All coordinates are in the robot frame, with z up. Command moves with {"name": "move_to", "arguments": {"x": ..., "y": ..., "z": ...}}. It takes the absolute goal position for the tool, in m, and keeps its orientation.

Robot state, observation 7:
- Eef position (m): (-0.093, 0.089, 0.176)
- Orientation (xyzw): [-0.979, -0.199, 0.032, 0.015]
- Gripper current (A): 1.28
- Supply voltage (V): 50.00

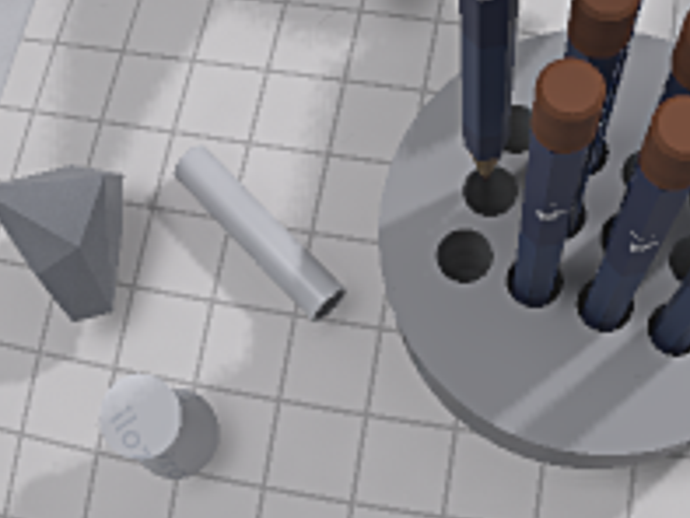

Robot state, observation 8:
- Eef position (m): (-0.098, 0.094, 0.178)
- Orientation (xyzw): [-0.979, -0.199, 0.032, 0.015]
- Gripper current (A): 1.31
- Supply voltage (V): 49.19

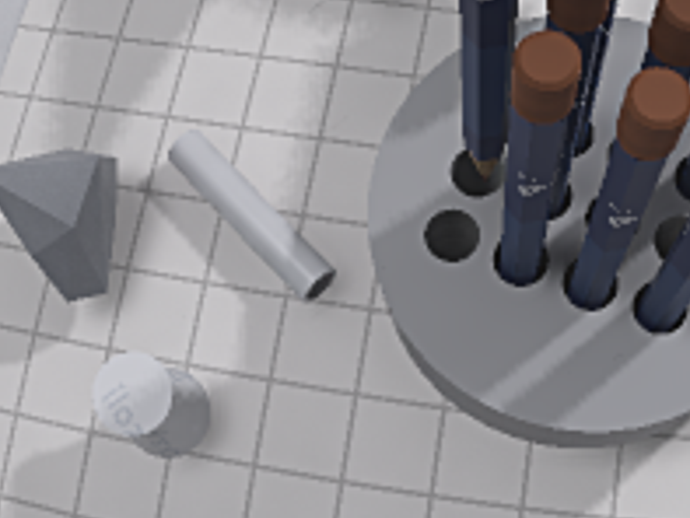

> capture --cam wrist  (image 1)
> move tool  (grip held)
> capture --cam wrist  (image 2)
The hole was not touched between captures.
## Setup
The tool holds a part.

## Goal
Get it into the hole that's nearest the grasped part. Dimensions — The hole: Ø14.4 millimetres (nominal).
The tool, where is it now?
(-0.098, 0.094, 0.178)
